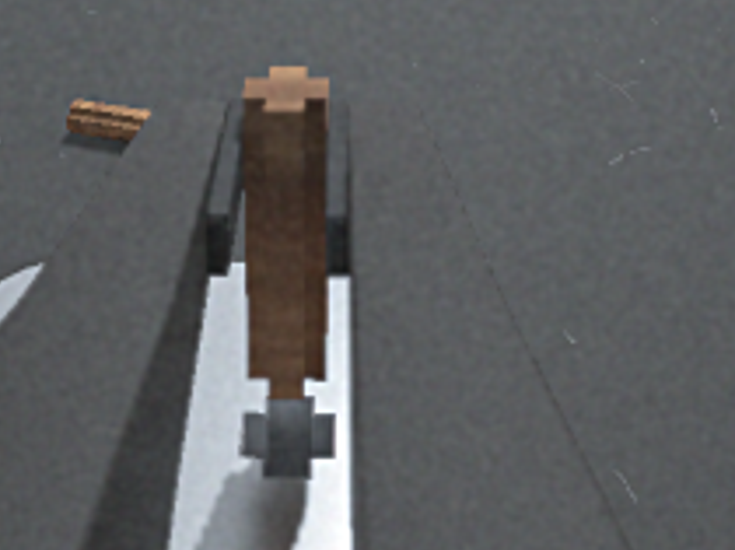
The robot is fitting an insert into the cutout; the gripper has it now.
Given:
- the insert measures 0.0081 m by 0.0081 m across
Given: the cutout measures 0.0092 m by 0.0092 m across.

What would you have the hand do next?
It's lined up and straight, so guide it straight in.
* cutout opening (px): [287, 435]
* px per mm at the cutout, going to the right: 9.6
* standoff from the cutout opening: 8 mm
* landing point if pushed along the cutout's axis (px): [288, 435]
